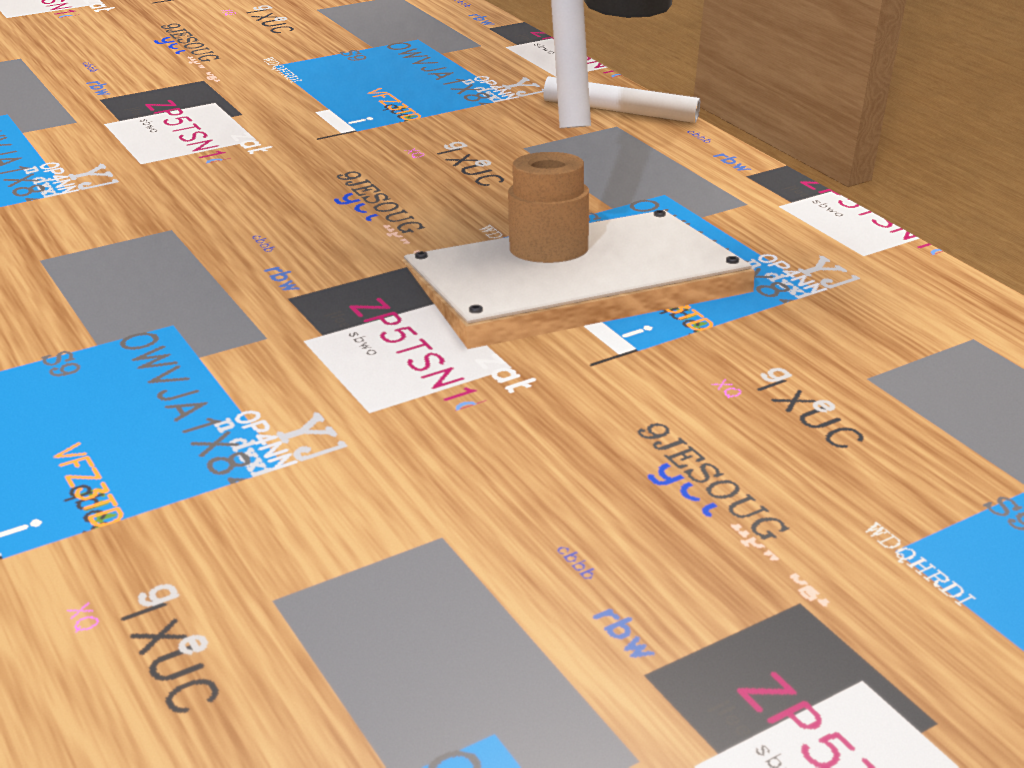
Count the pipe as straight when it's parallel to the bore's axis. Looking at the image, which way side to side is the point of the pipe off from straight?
Right

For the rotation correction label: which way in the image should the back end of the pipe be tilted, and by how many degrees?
Right, 3.5°

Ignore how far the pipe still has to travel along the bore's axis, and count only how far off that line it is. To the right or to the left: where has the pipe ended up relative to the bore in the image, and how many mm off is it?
To the right, 10.7 mm

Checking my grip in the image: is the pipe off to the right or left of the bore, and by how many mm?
Right, 10.7 mm

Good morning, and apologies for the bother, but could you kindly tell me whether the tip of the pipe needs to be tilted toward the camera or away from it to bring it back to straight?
Away
